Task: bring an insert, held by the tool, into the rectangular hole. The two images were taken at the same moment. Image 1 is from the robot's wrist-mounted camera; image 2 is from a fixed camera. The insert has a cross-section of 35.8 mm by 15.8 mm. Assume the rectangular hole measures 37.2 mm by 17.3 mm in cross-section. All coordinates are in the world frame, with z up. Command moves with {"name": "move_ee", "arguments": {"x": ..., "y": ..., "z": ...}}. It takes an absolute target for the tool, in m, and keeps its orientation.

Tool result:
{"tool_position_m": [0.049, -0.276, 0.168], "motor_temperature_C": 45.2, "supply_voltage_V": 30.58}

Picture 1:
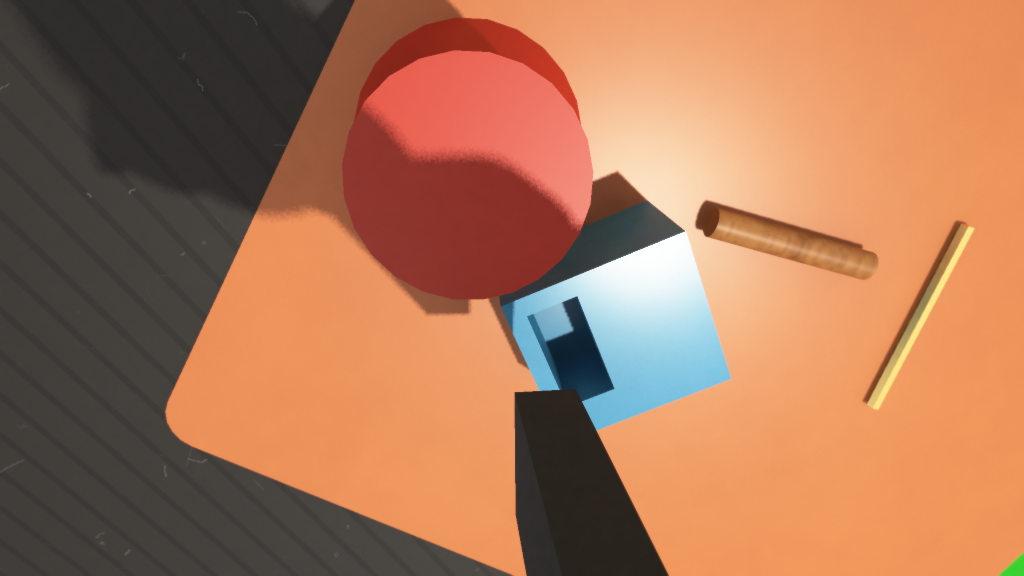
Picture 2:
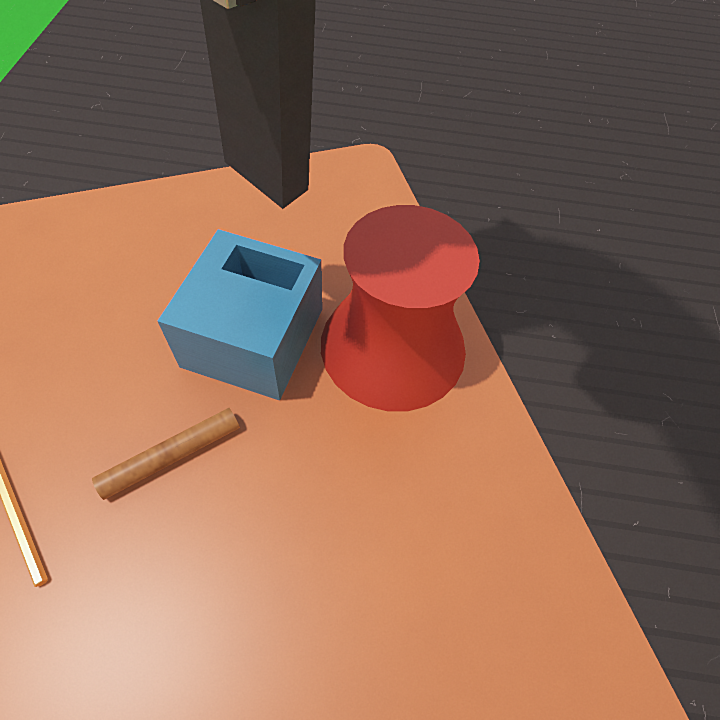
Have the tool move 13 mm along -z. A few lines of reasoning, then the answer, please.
Now at [0.049, -0.276, 0.168]
Move by [0.000, 0.000, -0.013]
x: 0.049 + 0.000 = 0.049
y: -0.276 + 0.000 = -0.276
z: 0.168 - 0.013 = 0.155
Answer: {"name": "move_ee", "arguments": {"x": 0.049, "y": -0.276, "z": 0.155}}
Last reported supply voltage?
30.58 V
